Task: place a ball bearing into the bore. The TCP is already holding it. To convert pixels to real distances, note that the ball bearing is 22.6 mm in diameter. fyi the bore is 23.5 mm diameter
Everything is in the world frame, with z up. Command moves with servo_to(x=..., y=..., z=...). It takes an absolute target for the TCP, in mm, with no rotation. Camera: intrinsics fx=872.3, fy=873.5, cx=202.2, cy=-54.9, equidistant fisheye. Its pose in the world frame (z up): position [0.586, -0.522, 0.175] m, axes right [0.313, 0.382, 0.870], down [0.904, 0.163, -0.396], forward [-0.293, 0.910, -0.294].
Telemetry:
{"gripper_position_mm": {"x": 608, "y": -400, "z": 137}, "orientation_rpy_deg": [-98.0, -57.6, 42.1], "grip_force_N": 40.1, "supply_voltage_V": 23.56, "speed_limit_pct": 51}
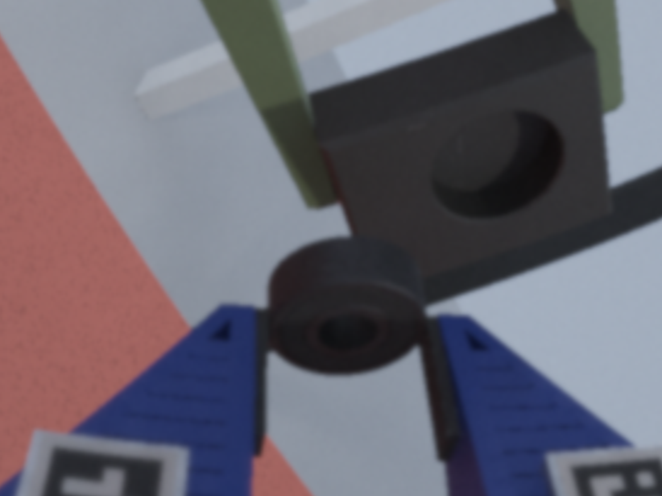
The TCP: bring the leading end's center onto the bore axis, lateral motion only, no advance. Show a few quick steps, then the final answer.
Now at {"x": 608, "y": -400, "z": 137}
Move by {"x": 7, "y": 10, "z": 27}
x: 608 + 7 = 615
y: -400 + 10 = -390
z: 137 + 27 = 164
Final answer: servo_to(x=615, y=-390, z=164)

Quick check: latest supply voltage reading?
23.56 V

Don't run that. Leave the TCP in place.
servo_to(x=608, y=-400, z=137)
